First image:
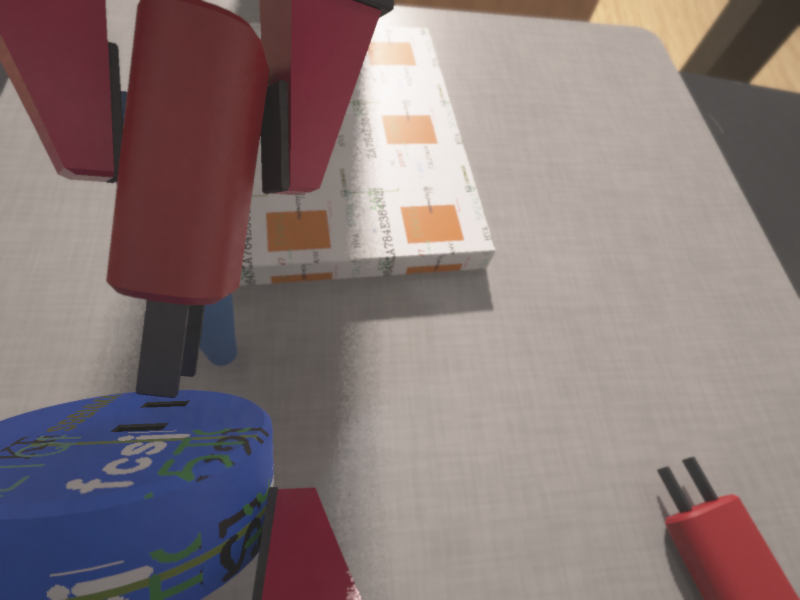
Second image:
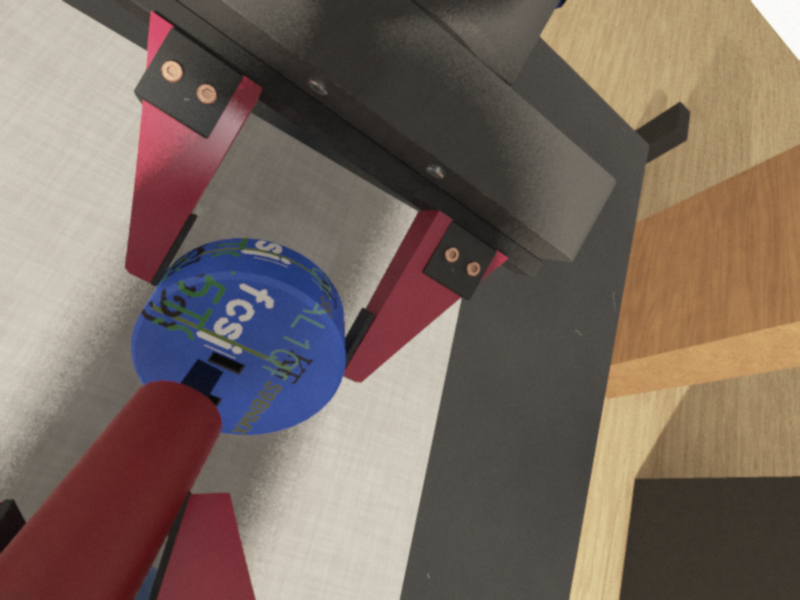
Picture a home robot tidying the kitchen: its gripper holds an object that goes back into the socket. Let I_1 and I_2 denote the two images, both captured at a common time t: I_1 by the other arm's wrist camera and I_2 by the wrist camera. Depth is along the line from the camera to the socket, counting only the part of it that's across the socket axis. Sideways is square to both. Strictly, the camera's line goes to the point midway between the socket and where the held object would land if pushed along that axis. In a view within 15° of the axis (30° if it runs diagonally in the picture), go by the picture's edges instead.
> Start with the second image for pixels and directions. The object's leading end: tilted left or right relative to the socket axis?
right

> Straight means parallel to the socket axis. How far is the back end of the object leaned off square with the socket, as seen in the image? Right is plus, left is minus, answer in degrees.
-9.3°

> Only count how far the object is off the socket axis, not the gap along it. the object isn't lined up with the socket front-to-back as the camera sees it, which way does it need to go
back, away from the camera

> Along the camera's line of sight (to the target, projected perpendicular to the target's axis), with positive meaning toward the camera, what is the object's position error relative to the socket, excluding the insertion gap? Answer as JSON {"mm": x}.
{"mm": 3.1}

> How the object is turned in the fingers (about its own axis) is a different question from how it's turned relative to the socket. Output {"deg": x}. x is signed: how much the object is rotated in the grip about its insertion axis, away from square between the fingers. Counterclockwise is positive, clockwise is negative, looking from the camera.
{"deg": -29.8}

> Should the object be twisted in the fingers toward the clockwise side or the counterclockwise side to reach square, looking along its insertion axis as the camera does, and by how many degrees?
the counterclockwise side, 29.8 degrees

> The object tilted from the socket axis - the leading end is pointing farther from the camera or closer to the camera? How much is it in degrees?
2.5° farther

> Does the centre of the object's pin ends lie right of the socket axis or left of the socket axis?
left

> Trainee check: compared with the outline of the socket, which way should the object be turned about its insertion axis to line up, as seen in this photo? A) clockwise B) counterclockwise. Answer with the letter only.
A

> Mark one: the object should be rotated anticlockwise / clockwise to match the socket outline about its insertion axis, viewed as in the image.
clockwise
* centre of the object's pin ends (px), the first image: [167, 384]
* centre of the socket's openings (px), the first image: [153, 414]
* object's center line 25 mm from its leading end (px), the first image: [185, 246]
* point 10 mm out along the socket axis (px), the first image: [150, 361]
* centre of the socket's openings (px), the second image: [214, 380]
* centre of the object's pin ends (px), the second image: [199, 385]
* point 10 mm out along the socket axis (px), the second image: [205, 409]
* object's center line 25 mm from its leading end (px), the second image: [147, 465]
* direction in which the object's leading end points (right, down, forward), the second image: [0.03, -0.44, 0.90]
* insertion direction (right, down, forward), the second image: [-0.10, -0.53, 0.84]
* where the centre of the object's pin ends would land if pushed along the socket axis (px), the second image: [205, 368]
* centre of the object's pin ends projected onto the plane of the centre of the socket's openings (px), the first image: [169, 418]

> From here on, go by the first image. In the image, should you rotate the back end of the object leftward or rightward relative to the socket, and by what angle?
Leftward, 8.9°

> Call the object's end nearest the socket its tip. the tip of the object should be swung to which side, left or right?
right
